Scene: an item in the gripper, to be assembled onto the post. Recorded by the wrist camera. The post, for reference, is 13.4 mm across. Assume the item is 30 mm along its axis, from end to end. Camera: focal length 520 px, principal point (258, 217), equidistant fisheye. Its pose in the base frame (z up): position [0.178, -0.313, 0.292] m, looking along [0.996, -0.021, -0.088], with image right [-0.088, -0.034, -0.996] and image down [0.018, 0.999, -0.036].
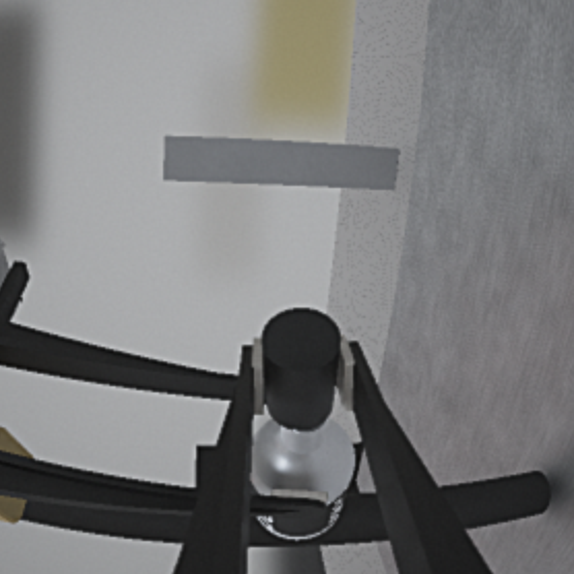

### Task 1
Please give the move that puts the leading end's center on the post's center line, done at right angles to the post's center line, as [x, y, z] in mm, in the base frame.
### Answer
[-0.3, 0.0, -1.5]

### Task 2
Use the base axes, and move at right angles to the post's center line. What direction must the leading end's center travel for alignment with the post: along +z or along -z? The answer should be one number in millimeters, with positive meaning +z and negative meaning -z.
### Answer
-1.5

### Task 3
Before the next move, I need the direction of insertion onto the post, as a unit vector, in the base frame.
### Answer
[0.65, 0.75, -0.12]

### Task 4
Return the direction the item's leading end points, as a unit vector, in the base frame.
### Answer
[0.65, 0.75, -0.13]

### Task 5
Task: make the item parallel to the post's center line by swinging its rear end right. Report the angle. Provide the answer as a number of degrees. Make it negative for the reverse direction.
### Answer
0.9

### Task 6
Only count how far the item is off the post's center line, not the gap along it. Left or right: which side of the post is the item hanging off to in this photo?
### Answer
left

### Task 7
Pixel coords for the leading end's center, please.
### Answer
(299, 401)

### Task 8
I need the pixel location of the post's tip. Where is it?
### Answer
(304, 412)

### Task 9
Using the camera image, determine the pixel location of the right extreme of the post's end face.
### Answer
(328, 413)

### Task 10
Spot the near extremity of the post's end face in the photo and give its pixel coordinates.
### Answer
(303, 433)

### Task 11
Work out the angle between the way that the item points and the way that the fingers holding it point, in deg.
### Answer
60.4 deg

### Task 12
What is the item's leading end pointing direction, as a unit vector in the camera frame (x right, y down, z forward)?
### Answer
[0.05, 0.77, 0.64]

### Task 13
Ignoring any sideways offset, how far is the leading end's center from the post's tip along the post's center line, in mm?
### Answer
6.0 mm

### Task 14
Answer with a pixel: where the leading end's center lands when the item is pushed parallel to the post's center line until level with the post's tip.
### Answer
(299, 412)

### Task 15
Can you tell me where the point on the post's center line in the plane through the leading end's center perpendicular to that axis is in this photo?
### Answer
(305, 402)

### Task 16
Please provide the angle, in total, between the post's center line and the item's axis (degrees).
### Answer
1.0 deg
